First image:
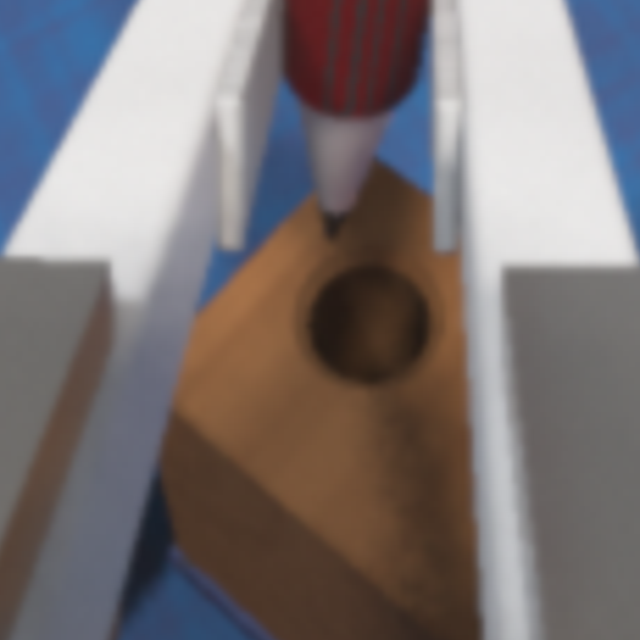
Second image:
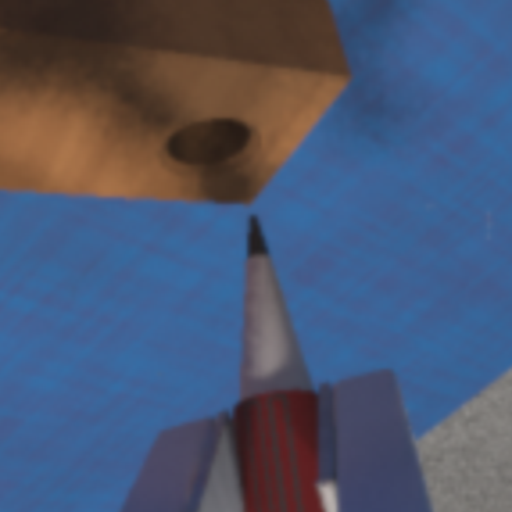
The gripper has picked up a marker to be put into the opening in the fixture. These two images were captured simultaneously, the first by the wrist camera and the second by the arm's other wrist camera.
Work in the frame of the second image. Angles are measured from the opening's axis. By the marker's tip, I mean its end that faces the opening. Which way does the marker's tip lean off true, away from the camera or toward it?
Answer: Toward

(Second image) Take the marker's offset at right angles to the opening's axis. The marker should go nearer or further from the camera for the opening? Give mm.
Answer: Nearer, 1.7 mm.

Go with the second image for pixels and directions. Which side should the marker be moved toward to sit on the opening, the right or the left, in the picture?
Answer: left

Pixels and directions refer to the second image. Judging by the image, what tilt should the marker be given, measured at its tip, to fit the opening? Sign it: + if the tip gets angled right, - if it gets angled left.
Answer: -5°

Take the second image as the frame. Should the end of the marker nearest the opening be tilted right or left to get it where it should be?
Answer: left
